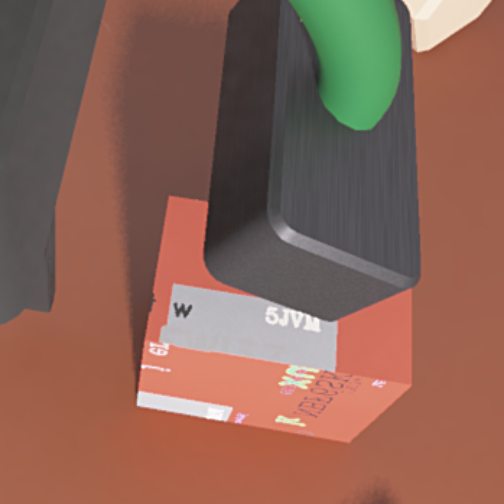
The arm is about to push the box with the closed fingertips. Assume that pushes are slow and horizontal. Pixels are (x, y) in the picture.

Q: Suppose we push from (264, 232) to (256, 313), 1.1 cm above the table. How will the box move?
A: It slides along with almost no turn.
